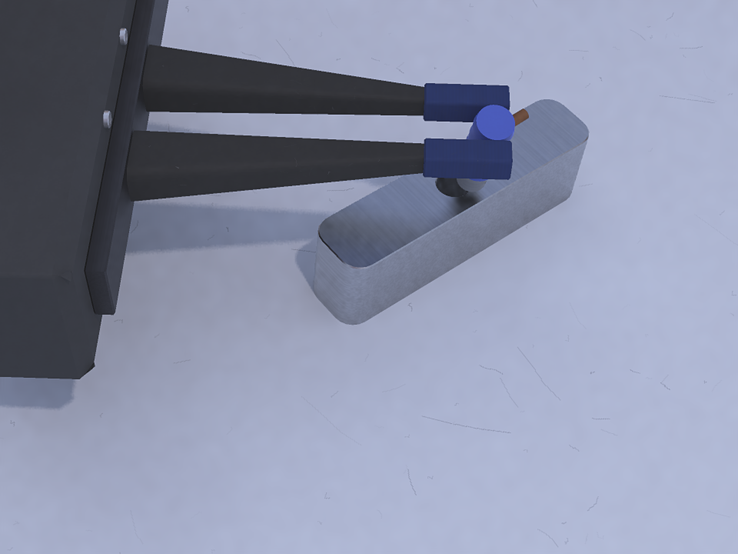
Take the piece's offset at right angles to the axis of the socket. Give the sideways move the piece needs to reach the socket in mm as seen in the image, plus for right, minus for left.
-5.3 mm
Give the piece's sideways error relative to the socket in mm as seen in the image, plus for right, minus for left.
+5.3 mm
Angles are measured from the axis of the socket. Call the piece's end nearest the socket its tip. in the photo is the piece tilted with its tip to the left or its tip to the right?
left
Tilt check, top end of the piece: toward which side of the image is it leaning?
Right
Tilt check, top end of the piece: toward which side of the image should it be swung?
Left
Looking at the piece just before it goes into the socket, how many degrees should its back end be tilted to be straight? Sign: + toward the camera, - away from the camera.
-16°
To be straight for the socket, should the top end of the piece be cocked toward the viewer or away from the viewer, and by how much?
Away from the viewer, 16°
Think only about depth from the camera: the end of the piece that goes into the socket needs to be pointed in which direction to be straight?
Toward the camera
